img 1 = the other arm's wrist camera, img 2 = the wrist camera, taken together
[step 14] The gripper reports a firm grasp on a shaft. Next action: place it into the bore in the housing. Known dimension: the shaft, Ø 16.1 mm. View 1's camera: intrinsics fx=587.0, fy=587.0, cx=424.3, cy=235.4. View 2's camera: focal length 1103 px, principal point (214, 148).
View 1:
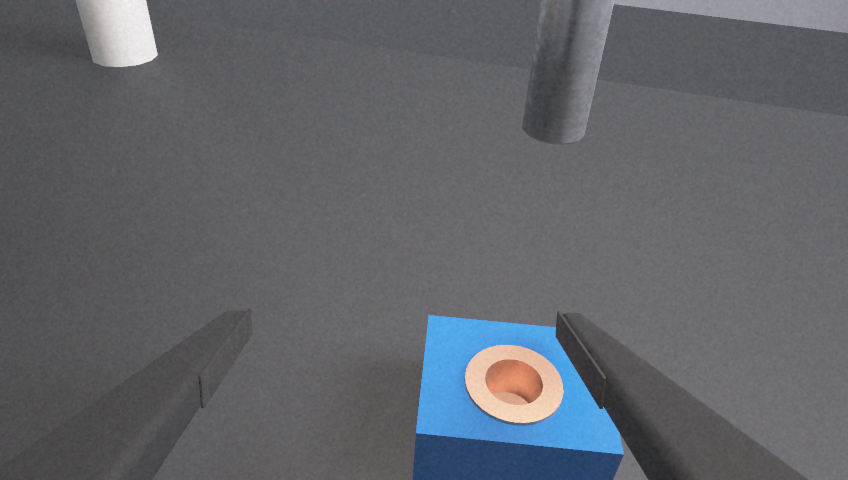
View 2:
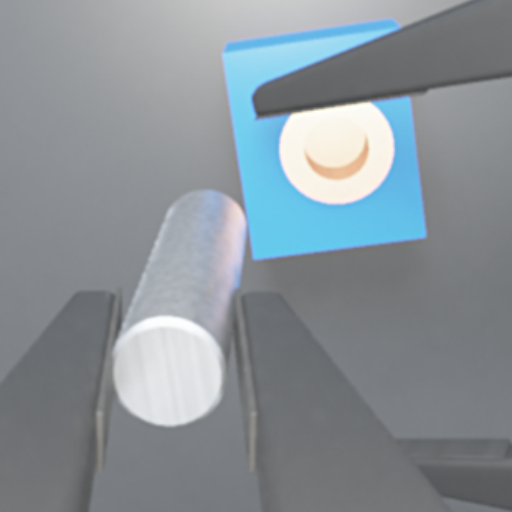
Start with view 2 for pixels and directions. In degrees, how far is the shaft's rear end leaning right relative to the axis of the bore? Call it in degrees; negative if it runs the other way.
-0.7
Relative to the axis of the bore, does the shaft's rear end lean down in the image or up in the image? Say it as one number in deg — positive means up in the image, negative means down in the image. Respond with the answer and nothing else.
-0.6
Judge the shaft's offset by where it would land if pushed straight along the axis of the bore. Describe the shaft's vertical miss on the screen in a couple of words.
Too far down
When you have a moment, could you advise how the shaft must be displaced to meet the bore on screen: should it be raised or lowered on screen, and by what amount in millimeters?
Raised, 2.4 mm
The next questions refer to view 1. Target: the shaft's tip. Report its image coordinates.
(552, 131)
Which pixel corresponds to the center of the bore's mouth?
(513, 381)
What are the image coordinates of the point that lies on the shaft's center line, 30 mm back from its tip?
(575, 12)
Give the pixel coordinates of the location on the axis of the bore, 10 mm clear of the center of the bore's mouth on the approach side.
(519, 357)
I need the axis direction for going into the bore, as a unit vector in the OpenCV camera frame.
[-0.05, 0.80, 0.59]
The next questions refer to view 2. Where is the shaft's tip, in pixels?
(205, 228)
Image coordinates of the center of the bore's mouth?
(336, 148)
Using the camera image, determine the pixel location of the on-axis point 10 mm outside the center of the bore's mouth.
(338, 157)
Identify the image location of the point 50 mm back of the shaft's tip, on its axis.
(180, 323)
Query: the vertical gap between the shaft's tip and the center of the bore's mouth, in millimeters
64.6 mm
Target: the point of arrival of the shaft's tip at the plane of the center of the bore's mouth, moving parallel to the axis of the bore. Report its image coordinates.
(222, 156)
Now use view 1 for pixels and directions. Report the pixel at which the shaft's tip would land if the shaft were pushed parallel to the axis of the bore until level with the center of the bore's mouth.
(516, 312)
